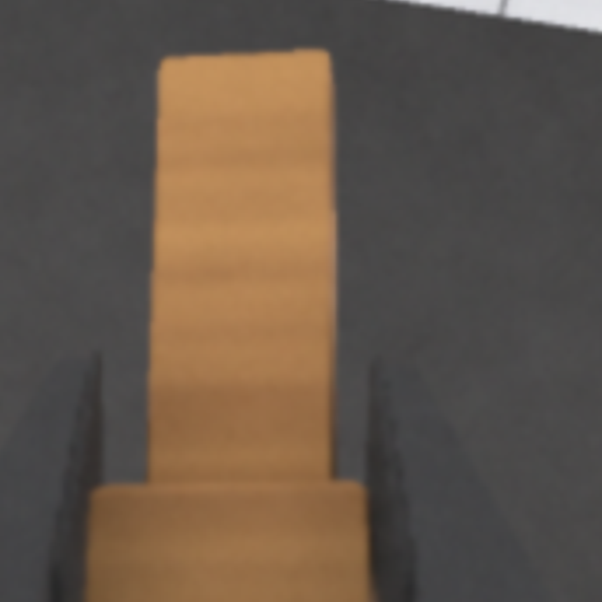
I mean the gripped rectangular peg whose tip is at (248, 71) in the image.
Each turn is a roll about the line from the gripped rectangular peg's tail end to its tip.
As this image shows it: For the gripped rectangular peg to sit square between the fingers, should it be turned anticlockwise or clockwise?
clockwise
